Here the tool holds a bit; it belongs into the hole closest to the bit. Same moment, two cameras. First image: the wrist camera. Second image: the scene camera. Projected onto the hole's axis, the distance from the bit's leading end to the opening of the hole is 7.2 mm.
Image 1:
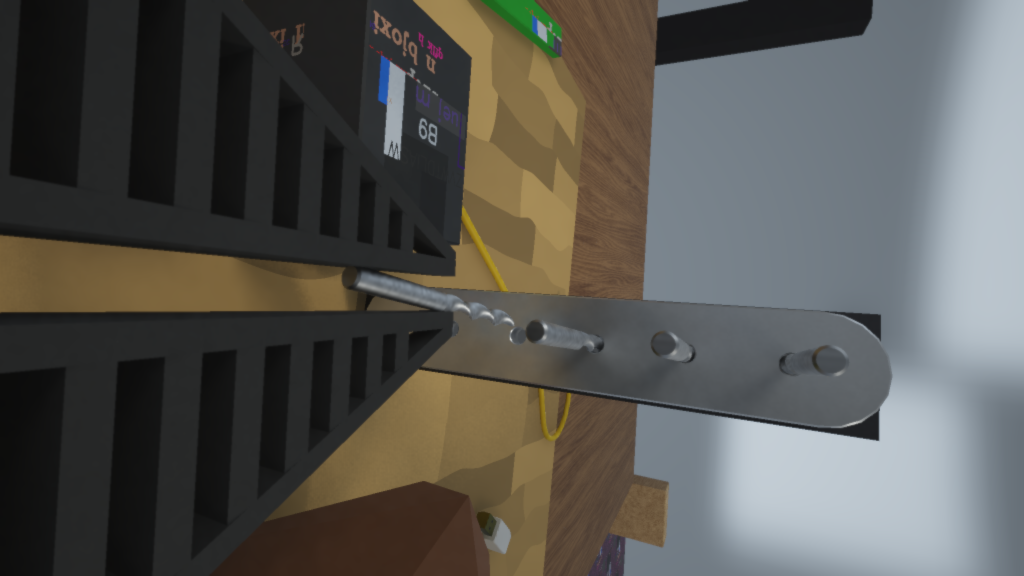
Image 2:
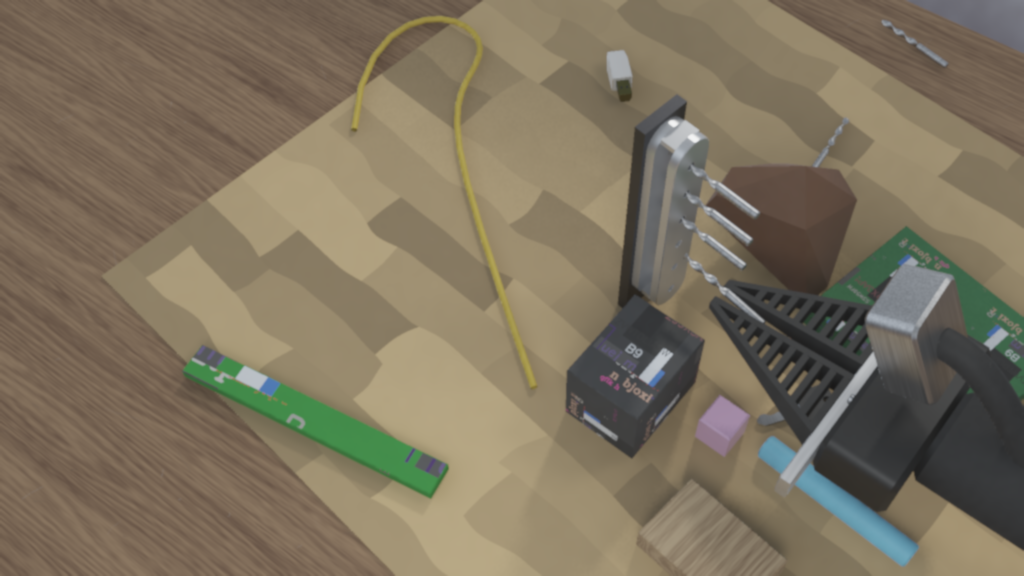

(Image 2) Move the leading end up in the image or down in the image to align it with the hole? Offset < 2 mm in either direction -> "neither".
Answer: Up
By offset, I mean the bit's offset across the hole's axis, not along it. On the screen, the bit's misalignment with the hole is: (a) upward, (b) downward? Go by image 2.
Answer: (b) downward
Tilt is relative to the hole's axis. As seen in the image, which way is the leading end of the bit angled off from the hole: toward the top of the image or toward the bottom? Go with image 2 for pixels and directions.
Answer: top
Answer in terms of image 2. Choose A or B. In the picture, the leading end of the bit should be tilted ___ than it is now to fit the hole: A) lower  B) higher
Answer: A
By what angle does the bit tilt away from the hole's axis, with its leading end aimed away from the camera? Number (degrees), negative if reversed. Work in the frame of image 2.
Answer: -1
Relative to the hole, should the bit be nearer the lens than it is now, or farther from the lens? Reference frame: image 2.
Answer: Farther
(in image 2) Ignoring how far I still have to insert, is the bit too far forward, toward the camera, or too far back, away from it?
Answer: It's too far forward.
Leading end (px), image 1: (508, 321)
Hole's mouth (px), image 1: (518, 335)
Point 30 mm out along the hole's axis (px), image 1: (458, 325)
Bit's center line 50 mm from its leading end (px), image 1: (360, 279)
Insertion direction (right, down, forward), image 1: [0.41, 0.16, 0.90]
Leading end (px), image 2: (684, 255)
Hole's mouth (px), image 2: (678, 243)
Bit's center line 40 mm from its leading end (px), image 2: (744, 308)
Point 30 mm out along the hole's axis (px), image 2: (723, 279)
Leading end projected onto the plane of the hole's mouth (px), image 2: (674, 247)
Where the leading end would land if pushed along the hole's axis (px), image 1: (520, 323)
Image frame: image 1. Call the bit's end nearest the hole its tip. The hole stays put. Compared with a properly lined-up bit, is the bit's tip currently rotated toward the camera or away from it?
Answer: The tip is rotated 3° toward the camera.
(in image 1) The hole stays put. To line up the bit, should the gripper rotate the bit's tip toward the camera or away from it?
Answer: Rotate the tip 3° away from the camera.
